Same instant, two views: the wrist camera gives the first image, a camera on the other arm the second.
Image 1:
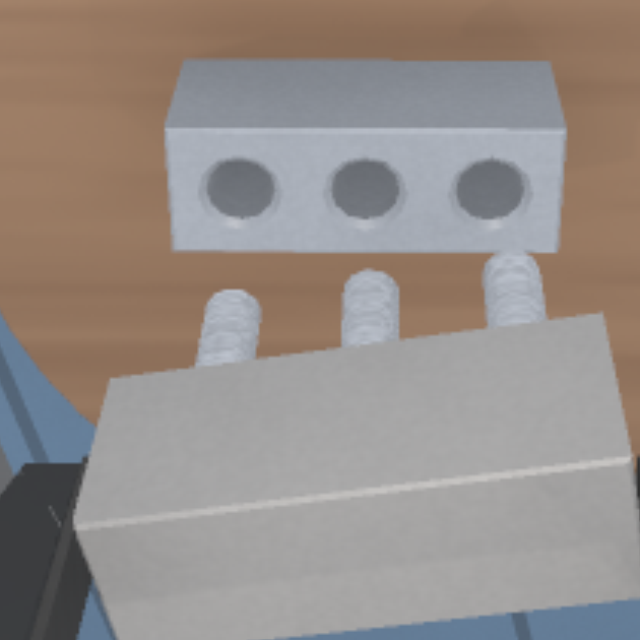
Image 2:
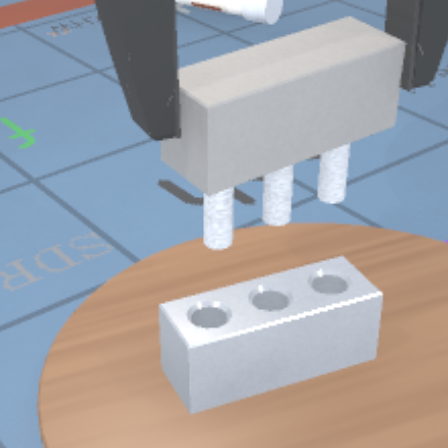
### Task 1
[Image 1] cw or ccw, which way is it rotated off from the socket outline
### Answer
ccw
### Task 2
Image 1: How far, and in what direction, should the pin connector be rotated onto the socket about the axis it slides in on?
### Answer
11 degrees clockwise
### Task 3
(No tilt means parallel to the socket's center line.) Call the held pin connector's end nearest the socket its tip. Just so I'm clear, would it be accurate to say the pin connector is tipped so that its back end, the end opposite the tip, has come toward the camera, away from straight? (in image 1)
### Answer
No
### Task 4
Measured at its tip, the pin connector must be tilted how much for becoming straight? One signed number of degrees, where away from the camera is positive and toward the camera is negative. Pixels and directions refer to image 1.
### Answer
+3°
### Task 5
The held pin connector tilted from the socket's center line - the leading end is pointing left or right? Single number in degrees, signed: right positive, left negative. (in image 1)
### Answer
1
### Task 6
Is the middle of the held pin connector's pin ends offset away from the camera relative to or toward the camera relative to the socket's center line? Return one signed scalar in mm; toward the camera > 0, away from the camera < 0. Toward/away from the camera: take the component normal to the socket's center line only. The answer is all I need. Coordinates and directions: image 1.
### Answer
0.1
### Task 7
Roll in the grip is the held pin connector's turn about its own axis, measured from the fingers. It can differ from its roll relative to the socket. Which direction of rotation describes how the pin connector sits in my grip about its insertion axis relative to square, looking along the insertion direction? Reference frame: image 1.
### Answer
Counterclockwise
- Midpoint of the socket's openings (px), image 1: (365,193)
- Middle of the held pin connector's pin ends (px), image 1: (371,292)
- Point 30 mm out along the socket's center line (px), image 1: (361,397)
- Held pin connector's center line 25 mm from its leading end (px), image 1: (365,517)
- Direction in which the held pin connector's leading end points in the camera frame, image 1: [0.02, -0.48, 0.88]
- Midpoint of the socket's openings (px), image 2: (270,297)
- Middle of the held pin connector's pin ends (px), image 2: (276,217)
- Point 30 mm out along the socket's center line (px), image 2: (275,146)
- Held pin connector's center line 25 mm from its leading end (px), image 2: (283,82)
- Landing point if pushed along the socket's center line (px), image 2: (273,296)
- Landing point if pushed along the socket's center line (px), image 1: (371,192)
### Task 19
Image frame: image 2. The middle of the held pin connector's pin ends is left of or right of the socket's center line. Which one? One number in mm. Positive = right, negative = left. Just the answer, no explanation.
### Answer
0.5
